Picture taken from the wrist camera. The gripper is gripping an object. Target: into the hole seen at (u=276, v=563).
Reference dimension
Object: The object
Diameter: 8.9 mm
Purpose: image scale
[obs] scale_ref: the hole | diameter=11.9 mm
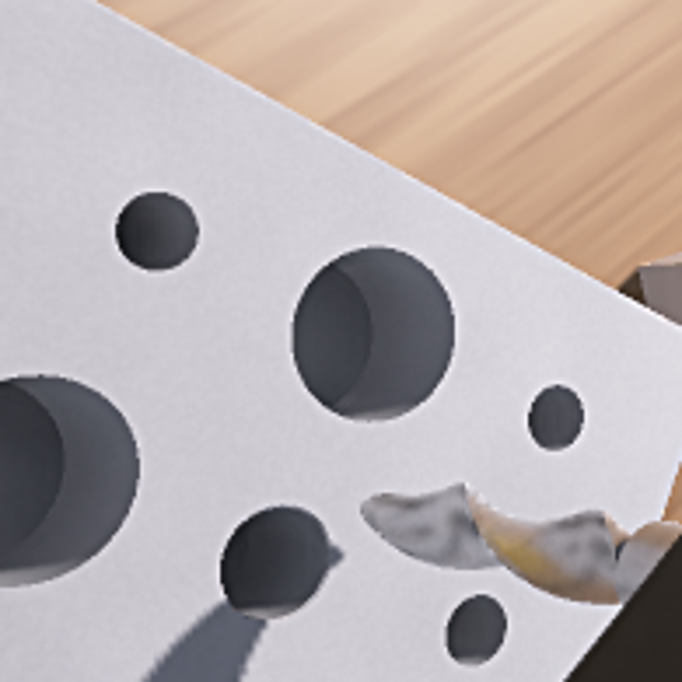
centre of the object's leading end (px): x=396, y=511
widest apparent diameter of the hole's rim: 119 px
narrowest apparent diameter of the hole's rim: 101 px
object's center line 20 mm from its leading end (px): x=505, y=536
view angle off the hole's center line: 27°
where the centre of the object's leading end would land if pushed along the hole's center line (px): x=353, y=507
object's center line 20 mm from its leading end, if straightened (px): x=501, y=522
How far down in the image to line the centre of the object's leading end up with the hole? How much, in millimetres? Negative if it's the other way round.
7
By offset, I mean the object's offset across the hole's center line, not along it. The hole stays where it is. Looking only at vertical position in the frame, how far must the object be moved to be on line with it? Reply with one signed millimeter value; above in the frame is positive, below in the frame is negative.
-7 mm
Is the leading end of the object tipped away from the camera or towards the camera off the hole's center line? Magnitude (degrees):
towards, 2°
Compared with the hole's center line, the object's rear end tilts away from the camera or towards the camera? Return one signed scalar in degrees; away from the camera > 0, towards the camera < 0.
2
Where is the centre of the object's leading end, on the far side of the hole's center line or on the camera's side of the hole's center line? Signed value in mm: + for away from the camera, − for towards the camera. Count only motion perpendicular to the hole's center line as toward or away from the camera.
7
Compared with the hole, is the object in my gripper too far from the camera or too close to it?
It's too far from the camera.
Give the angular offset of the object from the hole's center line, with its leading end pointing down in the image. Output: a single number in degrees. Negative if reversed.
-4
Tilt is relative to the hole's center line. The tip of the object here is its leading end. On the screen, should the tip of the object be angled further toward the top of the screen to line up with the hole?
No
